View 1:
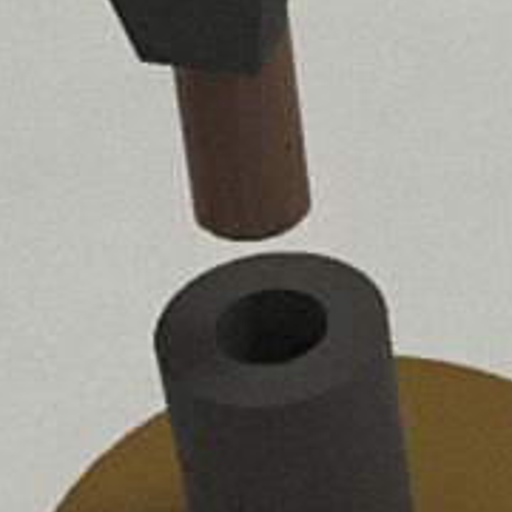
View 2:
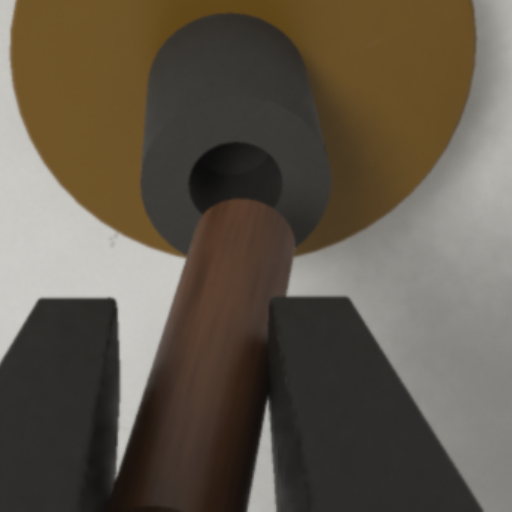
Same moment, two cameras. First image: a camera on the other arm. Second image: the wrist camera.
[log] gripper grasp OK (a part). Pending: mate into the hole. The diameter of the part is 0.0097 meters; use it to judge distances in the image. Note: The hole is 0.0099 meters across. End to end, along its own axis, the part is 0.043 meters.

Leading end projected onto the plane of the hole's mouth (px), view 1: (273, 331)

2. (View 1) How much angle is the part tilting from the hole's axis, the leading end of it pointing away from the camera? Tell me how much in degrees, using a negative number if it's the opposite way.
-10

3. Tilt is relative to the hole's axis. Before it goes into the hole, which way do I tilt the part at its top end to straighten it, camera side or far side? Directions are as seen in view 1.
Camera side
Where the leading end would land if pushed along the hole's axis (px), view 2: (240, 181)
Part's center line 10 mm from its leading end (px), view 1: (239, 109)
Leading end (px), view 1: (254, 218)
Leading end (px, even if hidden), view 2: (245, 237)
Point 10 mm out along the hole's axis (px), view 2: (239, 230)

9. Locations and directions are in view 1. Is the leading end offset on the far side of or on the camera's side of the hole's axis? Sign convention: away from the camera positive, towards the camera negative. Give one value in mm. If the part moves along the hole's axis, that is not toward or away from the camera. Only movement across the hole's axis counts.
-0.7

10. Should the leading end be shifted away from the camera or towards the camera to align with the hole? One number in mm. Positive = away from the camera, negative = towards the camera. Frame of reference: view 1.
0.7

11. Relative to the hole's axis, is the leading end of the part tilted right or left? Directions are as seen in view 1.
Left

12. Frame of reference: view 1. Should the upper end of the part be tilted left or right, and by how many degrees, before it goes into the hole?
Left, 2 degrees
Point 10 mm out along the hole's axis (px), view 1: (255, 236)
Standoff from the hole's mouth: 12.4 mm
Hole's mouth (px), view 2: (235, 184)
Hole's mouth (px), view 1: (271, 326)

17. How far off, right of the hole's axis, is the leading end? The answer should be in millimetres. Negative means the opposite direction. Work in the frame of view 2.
0.6
